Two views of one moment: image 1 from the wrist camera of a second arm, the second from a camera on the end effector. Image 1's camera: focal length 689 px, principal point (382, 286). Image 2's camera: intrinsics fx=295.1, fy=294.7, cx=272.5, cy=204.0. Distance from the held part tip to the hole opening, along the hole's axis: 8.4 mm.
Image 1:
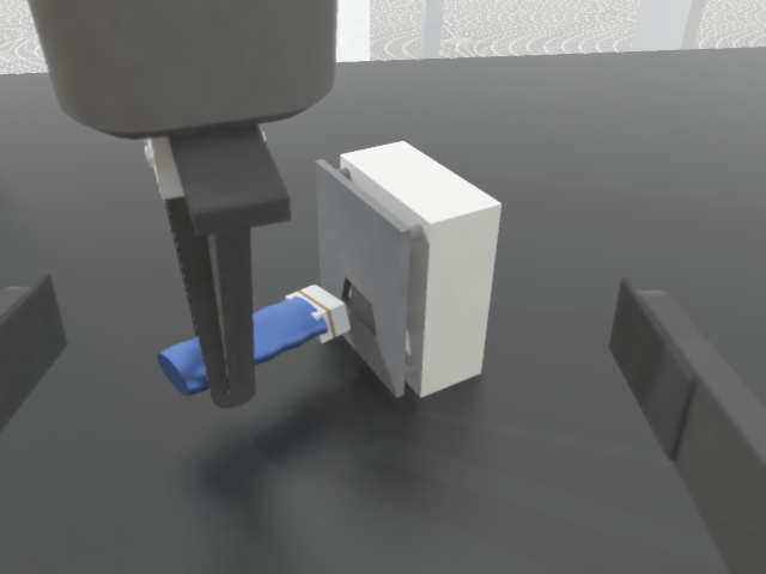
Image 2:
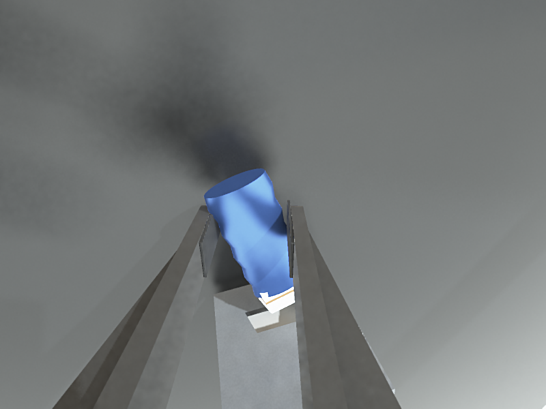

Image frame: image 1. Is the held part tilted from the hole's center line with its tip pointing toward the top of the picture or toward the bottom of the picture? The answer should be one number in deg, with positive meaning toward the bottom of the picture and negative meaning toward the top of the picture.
-6
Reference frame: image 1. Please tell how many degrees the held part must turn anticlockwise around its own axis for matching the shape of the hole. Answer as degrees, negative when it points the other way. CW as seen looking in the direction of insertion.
-4
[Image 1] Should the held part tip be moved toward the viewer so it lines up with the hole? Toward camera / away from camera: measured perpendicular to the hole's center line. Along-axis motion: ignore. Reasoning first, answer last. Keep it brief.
Image 1: tip at (330, 304), hole at (358, 304)
Image 2: tip at (286, 296), hole at (276, 315)
Let g be the gap along the axis, d the offset away from image 1's camera, and s the offset downward in image 1
s ≈ -3.0 mm
In image 1 it looks 10.1 mm out along the axis: 0.92 g + 0.39 d = 10.1
In image 2 it looks 6.5 mm across the axis (right is positive): 0.73 d - 0.68 s = 6.5
Solving: g = 8.4 mm, d = 6.1 mm
So: yes
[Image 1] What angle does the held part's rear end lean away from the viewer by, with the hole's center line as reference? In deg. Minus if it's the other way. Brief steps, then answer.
If it were straight, the held part would be seen about 69° from end-on
It's seen about 61° from end-on
Its rear end leans 69 - 61 = 8° toward the viewer, so its tip points away from the viewer
So: -8
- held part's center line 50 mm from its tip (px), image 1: (213, 356)
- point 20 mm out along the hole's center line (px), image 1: (310, 319)
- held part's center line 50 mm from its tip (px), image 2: (249, 215)
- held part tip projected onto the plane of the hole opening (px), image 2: (288, 308)
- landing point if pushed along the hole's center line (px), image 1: (350, 298)
